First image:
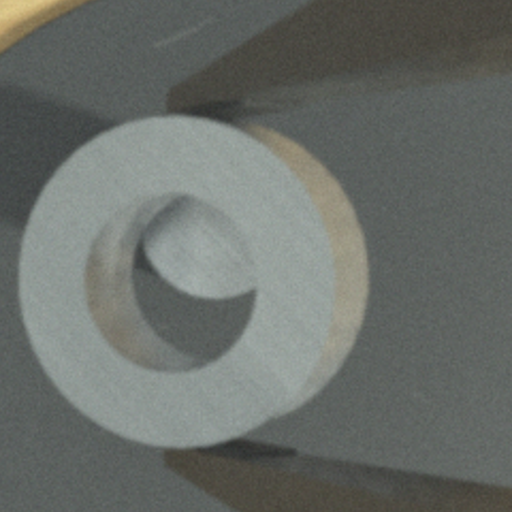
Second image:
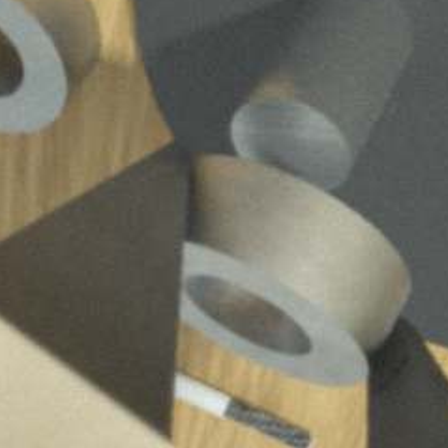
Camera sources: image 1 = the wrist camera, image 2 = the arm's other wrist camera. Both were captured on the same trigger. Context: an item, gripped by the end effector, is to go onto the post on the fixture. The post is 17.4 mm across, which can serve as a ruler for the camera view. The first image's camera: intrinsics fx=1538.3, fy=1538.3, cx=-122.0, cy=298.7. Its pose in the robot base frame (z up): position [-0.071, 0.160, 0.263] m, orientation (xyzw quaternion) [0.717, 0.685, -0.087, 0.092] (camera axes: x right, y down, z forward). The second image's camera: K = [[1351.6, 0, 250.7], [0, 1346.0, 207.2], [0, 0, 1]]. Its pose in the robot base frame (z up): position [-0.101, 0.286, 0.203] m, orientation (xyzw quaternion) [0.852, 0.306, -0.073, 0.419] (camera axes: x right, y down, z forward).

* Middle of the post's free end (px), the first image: [215, 224]
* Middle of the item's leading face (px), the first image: [210, 275]
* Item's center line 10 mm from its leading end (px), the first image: [178, 281]
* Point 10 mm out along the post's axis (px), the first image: [212, 221]
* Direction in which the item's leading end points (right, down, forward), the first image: [0.52, -0.07, 0.85]
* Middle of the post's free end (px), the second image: [290, 147]
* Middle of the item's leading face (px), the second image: [292, 233]
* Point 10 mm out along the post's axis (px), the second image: [262, 195]
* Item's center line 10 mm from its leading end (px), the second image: [257, 296]
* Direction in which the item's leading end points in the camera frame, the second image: [0.46, -0.80, 0.38]
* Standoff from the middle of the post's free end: 12 mm
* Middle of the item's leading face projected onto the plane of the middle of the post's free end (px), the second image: [324, 174]
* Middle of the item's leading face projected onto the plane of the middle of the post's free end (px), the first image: [215, 275]
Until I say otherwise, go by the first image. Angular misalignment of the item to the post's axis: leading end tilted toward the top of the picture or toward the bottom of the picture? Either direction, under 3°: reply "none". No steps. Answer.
Up
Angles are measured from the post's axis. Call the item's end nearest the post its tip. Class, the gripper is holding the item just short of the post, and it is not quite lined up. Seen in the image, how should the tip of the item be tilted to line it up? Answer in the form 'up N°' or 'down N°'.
down 4°
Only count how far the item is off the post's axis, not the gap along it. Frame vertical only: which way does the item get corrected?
Toward the top
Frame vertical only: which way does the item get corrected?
Toward the top
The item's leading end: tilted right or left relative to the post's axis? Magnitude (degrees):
Right, 17°
